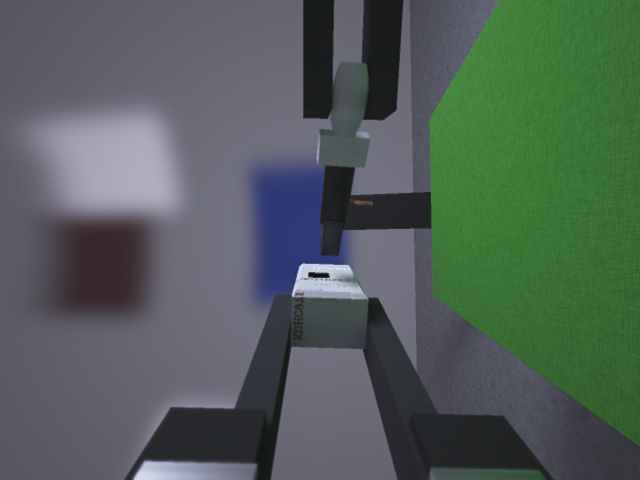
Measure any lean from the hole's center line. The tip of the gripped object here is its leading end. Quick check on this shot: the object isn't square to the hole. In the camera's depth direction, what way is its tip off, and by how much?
Away from the camera, 30°

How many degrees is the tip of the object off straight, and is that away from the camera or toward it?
30°, away from the camera

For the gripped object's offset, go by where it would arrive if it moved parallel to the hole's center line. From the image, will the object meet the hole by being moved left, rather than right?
Yes

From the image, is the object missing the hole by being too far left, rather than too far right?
No

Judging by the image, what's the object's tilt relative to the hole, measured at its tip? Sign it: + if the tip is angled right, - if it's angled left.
-3°
